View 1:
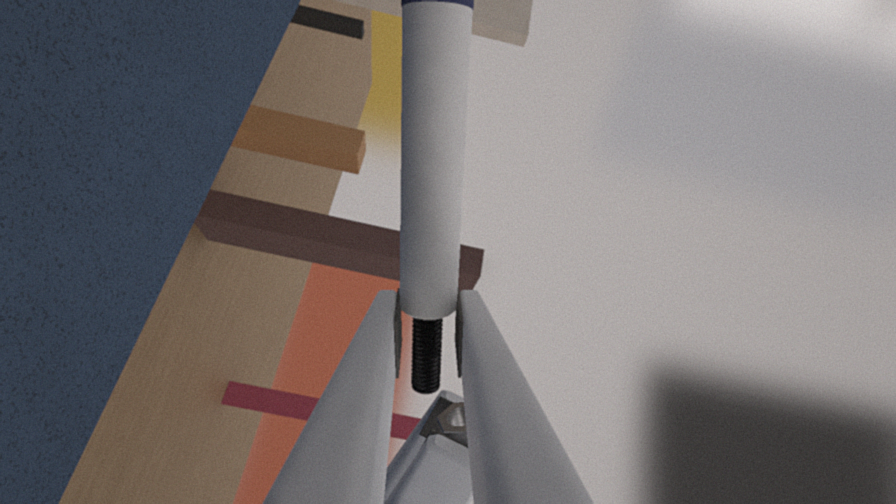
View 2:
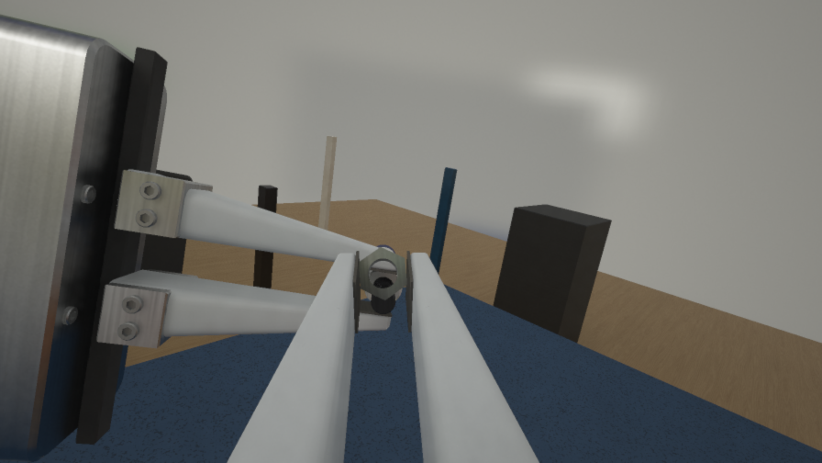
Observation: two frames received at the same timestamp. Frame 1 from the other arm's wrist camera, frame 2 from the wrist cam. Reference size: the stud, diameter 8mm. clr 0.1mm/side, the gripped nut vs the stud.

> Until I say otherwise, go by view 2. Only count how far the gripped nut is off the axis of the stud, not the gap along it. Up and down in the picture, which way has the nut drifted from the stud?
Up

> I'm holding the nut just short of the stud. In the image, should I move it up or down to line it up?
down

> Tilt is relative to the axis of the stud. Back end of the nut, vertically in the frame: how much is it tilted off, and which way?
14°, up

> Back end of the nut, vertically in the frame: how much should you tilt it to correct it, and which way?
14°, down

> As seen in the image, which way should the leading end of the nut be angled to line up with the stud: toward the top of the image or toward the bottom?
top
